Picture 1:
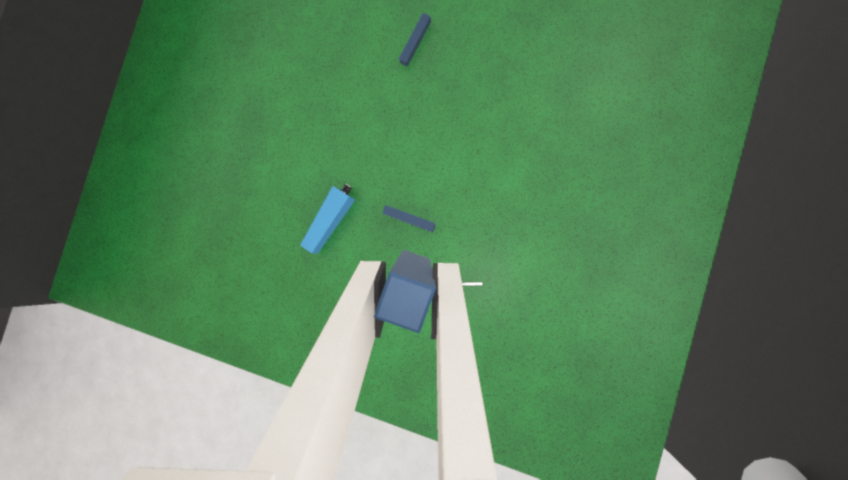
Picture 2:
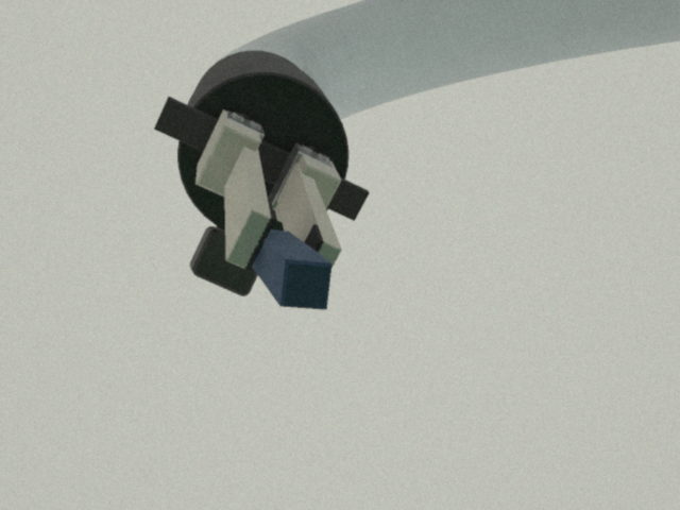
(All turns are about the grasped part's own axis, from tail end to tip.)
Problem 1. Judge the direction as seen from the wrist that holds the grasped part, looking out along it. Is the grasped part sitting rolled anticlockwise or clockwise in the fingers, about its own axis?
clockwise
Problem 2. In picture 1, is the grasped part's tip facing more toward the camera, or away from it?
away
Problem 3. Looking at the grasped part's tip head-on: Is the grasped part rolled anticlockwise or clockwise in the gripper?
anticlockwise
